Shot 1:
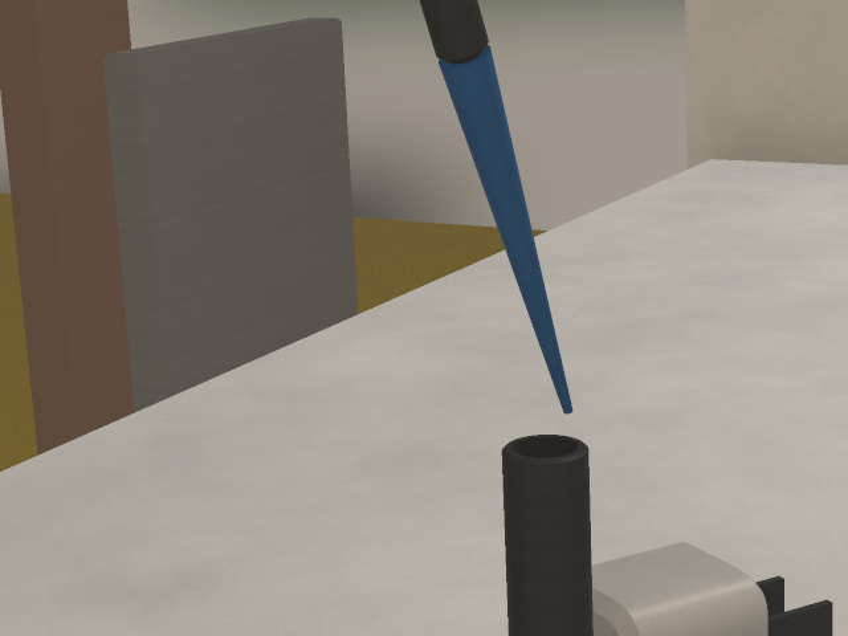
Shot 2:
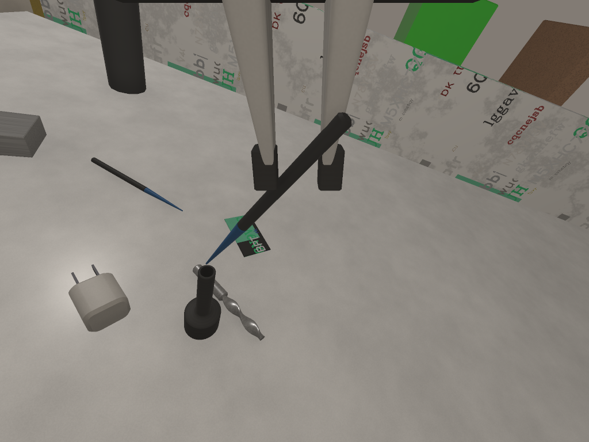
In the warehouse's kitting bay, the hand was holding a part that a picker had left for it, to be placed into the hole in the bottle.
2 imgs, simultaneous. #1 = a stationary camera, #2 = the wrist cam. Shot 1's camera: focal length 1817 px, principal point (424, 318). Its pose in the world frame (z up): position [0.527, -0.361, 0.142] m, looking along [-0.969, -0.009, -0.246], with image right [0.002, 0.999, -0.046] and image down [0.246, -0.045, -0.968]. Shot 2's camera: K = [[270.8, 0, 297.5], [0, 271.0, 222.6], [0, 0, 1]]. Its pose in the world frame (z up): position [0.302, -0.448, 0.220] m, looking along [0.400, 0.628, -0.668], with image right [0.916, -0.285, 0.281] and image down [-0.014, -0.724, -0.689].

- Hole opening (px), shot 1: (545, 447)
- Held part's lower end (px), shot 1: (568, 411)
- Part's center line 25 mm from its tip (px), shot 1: (517, 237)
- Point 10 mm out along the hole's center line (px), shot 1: (542, 367)
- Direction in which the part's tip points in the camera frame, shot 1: [0.27, 0.82, 0.50]
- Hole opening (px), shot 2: (207, 271)
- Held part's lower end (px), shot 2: (206, 263)
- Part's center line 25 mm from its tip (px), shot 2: (223, 246)
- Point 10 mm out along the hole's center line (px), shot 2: (207, 262)
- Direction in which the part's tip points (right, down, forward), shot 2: [-0.59, 0.48, 0.65]
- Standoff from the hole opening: 0.43 cm
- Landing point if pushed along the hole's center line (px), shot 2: (206, 267)
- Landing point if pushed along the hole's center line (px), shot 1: (569, 445)
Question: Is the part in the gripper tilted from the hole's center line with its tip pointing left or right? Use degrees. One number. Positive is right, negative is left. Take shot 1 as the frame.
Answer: 12
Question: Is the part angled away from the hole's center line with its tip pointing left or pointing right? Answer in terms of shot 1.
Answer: Right
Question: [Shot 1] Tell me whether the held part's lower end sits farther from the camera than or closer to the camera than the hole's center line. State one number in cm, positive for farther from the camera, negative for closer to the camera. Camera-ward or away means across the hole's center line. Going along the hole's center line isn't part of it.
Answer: 0.05
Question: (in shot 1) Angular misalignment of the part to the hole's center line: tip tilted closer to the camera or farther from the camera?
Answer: Farther
